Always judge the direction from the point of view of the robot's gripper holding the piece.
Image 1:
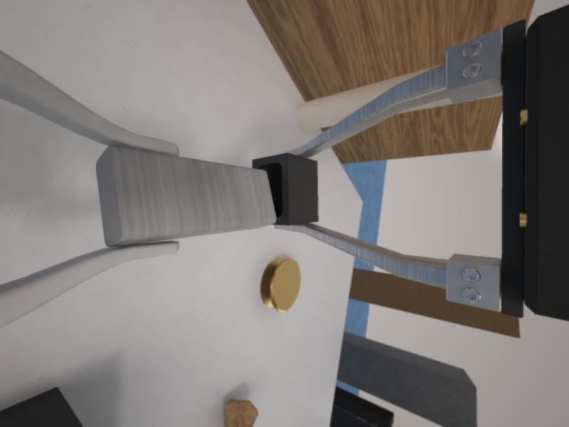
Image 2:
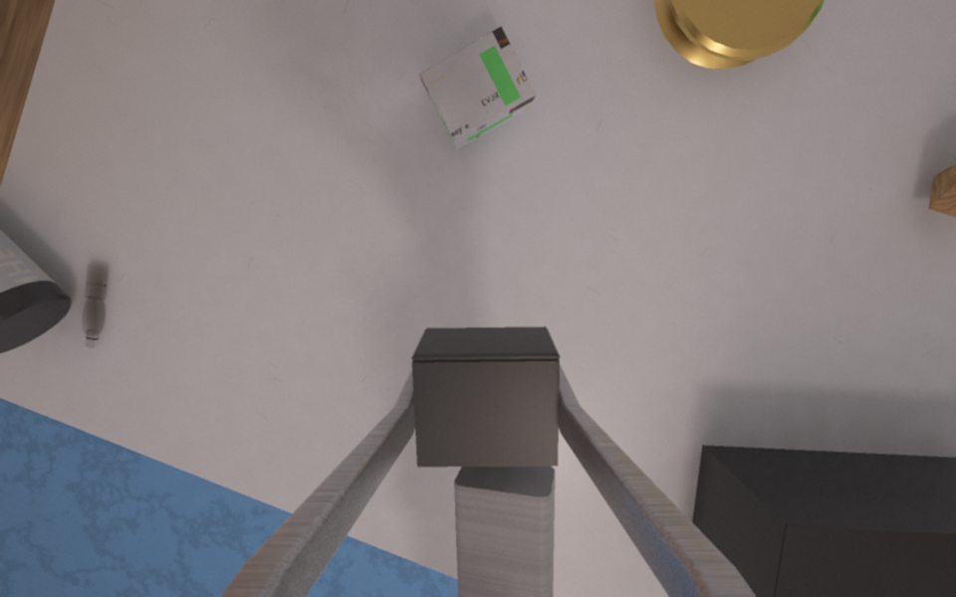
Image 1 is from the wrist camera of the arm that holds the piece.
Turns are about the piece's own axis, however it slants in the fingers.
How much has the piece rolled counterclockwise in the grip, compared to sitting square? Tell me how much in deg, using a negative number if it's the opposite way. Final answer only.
13.5

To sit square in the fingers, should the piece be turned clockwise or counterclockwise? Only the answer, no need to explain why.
Clockwise
